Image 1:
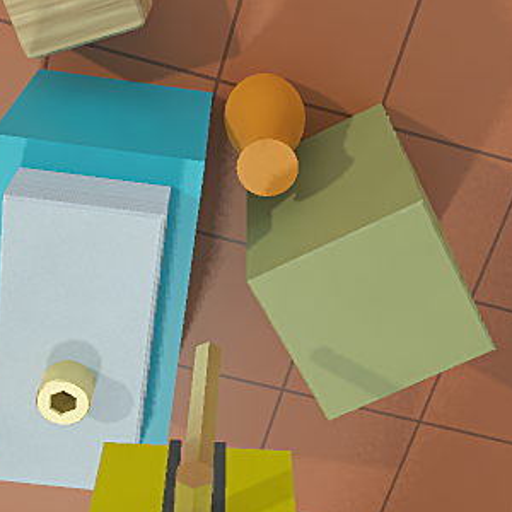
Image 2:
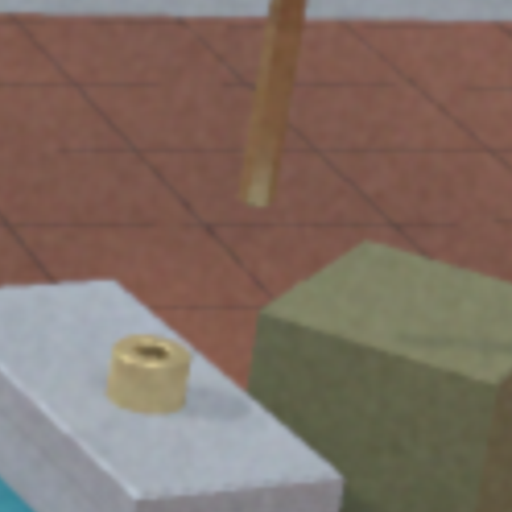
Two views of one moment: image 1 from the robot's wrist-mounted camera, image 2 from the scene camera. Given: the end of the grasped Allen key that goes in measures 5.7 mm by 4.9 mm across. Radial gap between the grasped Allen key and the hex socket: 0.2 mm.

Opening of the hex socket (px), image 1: (62, 403)
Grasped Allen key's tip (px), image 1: (208, 352)
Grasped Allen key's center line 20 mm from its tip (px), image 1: (202, 416)
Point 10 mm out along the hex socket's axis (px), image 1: (54, 431)
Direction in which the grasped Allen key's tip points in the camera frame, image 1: [-0.01, -0.42, 0.91]
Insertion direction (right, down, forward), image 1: [-0.03, -0.38, 0.92]
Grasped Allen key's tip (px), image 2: (255, 201)
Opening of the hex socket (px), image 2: (152, 349)
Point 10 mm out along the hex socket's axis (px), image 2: (161, 286)
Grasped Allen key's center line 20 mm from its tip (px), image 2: (275, 81)
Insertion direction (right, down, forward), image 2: [-0.13, 0.91, 0.38]
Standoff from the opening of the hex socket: 12.0 mm
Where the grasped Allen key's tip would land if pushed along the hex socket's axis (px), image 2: (245, 273)
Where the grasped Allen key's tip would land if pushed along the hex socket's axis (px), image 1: (210, 321)

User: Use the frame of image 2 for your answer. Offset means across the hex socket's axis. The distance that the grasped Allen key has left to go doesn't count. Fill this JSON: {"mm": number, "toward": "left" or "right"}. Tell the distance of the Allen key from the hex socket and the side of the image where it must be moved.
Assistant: {"mm": 12.2, "toward": "left"}

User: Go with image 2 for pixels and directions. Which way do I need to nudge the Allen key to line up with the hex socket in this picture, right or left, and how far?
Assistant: Left, 12.2 mm

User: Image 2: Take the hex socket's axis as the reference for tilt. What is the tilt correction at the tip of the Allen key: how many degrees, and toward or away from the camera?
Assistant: 2° toward the camera

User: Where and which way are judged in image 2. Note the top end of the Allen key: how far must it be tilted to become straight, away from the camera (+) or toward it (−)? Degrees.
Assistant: 2°

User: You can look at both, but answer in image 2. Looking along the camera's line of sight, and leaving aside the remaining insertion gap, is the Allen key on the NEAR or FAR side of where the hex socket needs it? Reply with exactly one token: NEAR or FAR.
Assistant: FAR

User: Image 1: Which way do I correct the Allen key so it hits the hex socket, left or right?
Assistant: left

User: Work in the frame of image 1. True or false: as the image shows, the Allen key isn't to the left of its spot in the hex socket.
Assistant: True

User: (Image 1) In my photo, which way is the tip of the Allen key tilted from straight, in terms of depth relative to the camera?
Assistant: Toward the camera

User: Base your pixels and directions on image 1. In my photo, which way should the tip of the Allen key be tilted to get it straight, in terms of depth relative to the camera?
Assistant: Away from the camera

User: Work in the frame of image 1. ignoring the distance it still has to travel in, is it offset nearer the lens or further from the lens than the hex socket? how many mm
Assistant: nearer the lens, 26.5 mm

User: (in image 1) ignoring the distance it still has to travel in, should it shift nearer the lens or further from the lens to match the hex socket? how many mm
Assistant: further from the lens, 26.5 mm
